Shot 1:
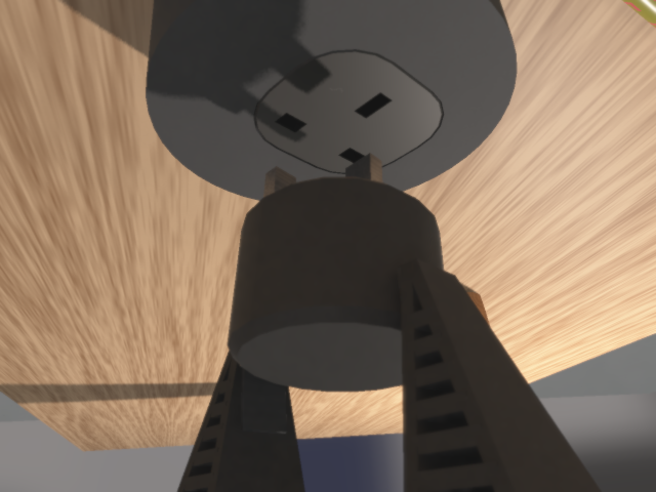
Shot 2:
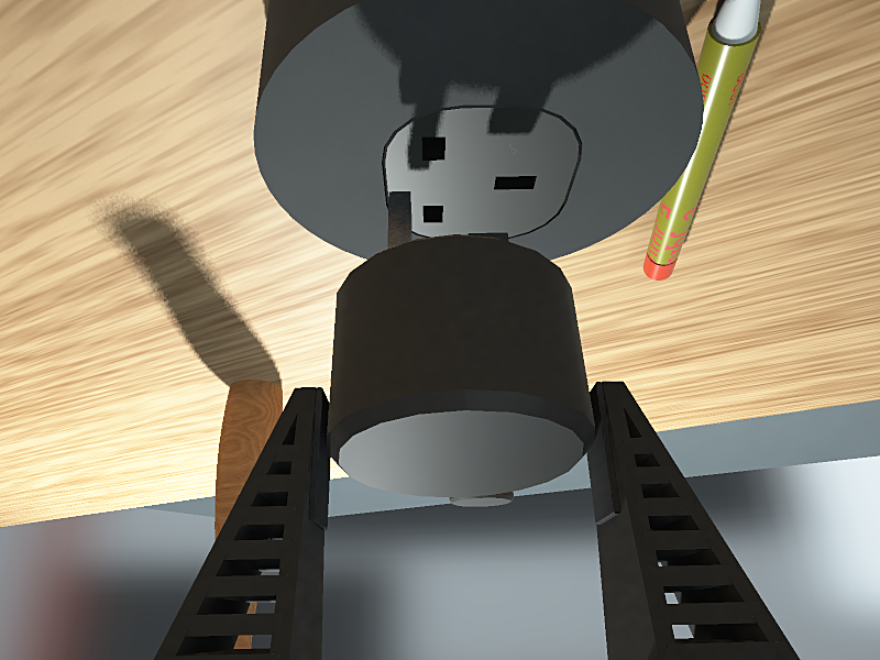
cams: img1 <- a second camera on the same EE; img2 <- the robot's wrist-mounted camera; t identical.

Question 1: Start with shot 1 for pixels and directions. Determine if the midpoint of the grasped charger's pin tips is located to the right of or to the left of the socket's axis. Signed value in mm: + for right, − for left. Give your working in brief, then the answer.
Tip at (340, 177), socket at (350, 121)
Gap along the axis ≈ 12.2 mm
Pushed straight in, it lands at (336, 136)
Its miss has a component of 15.5 px left
Scale that way ≈ 3.99 px/mm
Offset = 15.5 / 3.99 = 3.9 mm
Answer: -3.9
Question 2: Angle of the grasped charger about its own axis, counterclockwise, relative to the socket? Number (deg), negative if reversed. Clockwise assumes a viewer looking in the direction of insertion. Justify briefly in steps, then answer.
Across its tip, its midline runs from (309, 196) to (375, 155)
Matched to the socket, that would run from (308, 196) to (376, 155)
So it's rolled about 0°
Answer: 0
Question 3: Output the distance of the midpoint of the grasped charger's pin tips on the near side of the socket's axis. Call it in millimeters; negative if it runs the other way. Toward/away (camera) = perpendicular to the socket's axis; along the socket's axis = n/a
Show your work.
Shot 1: tip at (340, 177), socket at (350, 121)
Shot 2: tip at (449, 238), socket at (479, 183)
Let g be the gap along the axis, d the offset away from shot 1's camera, and s the offset to the right in shot 1
s ≈ -3.9 mm
In shot 1 it looks 12.8 mm out along the axis: 0.78 g + 0.62 d + 0.01 s = 12.8
In shot 2 it looks -6.6 mm across the axis (right is positive): -0.72 d + 0.69 s = -6.6
Solving: g = 12.1 mm, d = 5.4 mm
Answer: -5.4
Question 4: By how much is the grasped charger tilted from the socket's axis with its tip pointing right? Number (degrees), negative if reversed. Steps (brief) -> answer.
Tip at (340, 177)
30 mm back along its center line: (340, 286)
If it were straight, that would be at (353, 291)
The difference has a component of 12.0 px left
At about 4.6 px/mm, that's 12.0 / 4.6 = 2.6 mm
Its rear end leans asin(2.6 / 30) = 5° that way, so its tip points right
Answer: 5
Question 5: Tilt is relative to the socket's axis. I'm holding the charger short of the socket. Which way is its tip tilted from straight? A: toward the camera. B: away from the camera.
B
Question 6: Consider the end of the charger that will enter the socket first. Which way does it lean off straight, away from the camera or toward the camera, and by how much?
Away from the camera, 6°
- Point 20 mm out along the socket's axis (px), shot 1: (358, 190)
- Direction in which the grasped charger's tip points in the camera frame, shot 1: [0.01, -0.84, 0.54]
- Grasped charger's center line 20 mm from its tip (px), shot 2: (453, 321)
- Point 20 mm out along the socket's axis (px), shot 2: (484, 267)
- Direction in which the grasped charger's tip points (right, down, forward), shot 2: [-0.02, -0.85, 0.52]
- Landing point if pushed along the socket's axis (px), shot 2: (447, 188)
